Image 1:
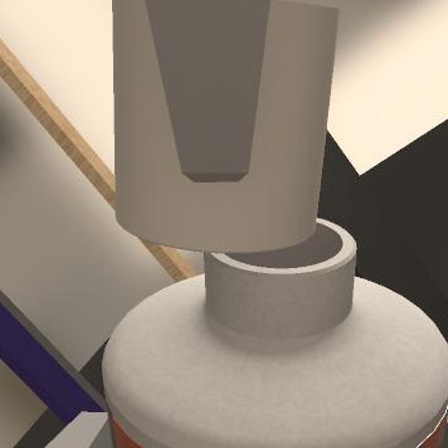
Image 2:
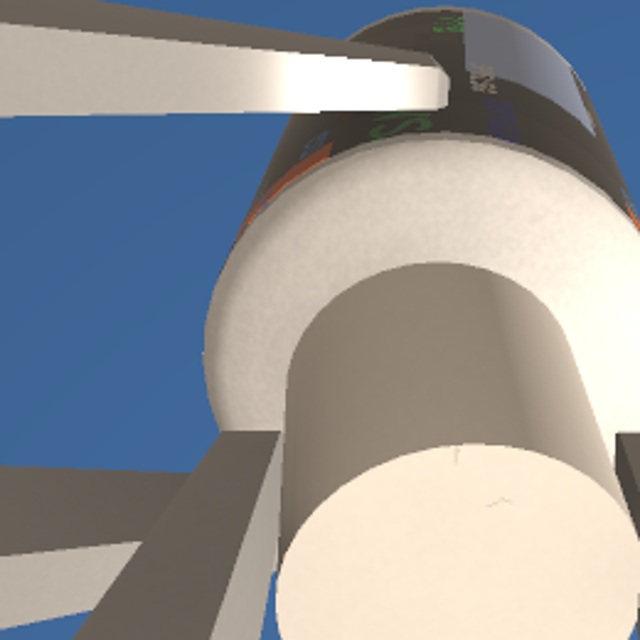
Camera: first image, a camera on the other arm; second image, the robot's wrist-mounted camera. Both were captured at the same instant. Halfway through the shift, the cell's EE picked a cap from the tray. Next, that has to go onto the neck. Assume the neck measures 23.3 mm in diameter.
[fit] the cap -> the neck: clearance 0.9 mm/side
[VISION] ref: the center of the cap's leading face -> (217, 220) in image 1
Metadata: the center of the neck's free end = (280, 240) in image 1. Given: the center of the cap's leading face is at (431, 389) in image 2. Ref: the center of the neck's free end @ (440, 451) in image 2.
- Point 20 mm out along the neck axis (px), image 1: (282, 105)
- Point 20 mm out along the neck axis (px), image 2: (438, 569)
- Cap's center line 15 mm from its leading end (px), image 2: (445, 482)
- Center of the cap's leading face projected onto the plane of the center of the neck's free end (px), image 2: (432, 372)
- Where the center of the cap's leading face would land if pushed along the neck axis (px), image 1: (218, 243)

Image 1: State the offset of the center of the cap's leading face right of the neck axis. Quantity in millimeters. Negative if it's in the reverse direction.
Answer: -9

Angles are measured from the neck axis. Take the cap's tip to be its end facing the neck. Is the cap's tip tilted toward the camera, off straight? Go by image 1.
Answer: Yes.

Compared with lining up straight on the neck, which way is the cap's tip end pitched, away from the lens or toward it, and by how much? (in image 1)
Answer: Toward the lens, 6°

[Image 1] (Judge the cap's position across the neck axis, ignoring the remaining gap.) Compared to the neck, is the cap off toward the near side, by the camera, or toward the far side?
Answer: Toward the near side, 1 mm.

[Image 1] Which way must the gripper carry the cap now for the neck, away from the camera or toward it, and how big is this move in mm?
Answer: Away from the camera, 1 mm.

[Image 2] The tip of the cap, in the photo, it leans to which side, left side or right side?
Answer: left
